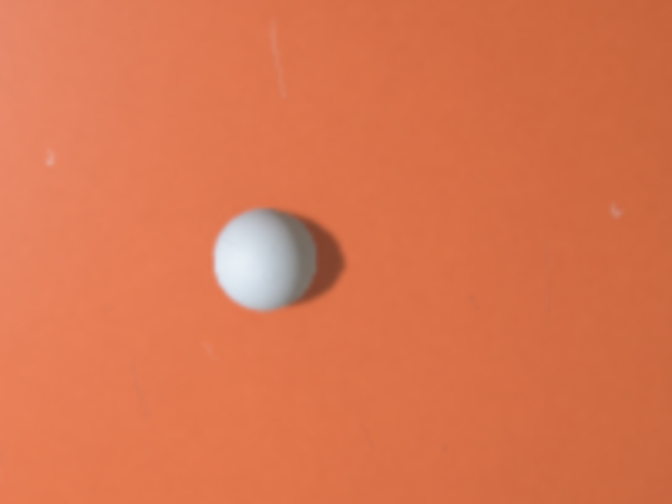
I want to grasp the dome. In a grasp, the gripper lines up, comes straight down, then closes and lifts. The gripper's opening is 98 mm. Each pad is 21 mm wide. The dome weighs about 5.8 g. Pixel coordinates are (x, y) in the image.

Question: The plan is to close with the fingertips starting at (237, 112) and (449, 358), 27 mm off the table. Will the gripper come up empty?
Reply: Yes.
